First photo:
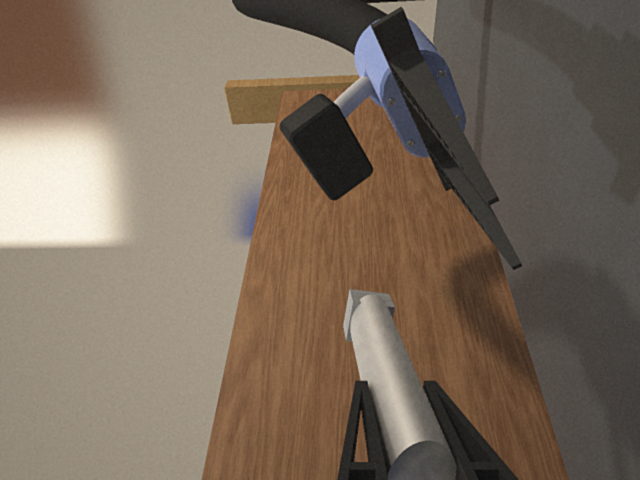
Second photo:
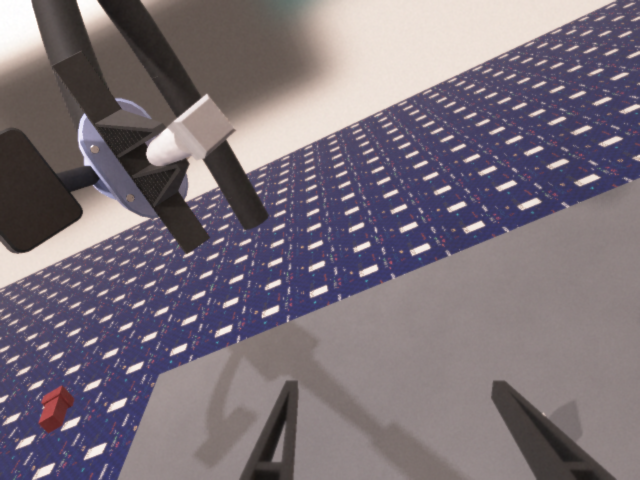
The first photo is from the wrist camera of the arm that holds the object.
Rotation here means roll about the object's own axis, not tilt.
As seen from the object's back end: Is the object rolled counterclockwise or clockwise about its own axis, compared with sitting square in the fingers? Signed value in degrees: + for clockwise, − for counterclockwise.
8.4

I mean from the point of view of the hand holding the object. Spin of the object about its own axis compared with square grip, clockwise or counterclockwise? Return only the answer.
Clockwise

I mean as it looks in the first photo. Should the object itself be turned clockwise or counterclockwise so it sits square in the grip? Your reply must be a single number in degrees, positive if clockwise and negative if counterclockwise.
-8.4

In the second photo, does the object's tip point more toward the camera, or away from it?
Toward

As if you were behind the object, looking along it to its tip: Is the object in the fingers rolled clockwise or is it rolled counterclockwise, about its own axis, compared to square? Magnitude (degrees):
8.4° clockwise
